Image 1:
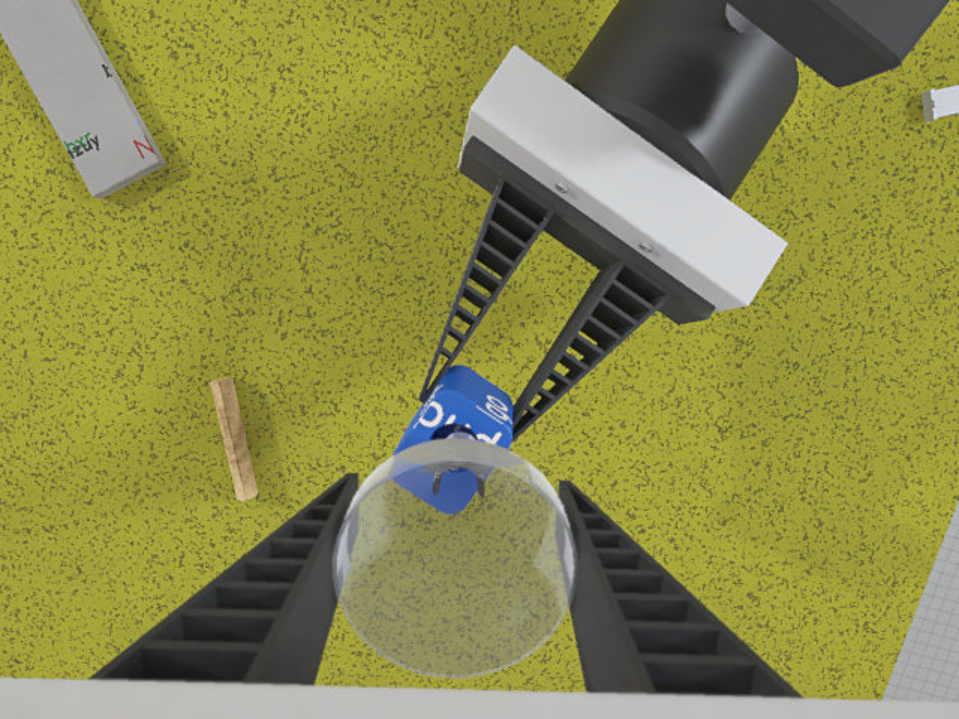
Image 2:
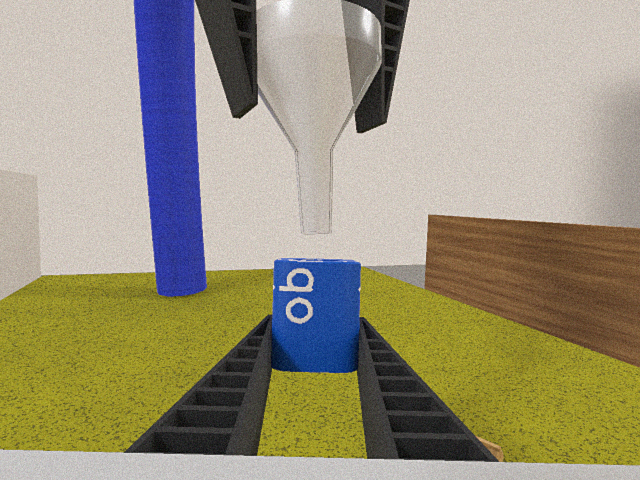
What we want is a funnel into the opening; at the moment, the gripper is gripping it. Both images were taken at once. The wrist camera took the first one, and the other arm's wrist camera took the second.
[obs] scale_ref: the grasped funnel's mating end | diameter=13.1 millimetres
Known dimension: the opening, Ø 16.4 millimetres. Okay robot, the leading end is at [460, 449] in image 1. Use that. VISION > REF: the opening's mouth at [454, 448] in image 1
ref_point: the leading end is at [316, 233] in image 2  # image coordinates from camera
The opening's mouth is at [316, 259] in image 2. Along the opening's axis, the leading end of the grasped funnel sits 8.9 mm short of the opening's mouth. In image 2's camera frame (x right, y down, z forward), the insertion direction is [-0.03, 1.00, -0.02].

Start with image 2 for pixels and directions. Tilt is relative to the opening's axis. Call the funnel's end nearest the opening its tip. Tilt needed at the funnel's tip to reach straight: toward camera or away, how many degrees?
Toward, 3°
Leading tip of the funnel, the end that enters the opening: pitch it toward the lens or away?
Toward the lens
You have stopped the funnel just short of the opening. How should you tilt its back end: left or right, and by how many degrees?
Right, 3°
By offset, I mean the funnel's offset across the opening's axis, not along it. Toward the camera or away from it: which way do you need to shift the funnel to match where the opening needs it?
Away
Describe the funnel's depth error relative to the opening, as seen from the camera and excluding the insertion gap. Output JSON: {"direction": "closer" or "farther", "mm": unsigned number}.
{"direction": "closer", "mm": 4}
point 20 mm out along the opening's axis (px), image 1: [447, 474]
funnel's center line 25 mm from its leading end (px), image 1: [458, 483]
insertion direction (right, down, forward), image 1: [0.06, -0.22, 0.97]
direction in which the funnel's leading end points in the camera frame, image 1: [-0.02, -0.21, 0.98]
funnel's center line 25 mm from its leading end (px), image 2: [314, 159]
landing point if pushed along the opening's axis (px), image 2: [315, 260]
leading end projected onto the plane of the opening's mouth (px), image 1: [462, 438]
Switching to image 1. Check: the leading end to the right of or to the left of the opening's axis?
right
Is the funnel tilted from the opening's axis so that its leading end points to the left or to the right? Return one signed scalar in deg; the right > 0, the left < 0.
-4
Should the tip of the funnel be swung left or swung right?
It should be swung right.
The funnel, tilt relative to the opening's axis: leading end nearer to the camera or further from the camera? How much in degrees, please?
1° further
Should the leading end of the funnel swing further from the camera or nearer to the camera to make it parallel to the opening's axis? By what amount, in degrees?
1° nearer
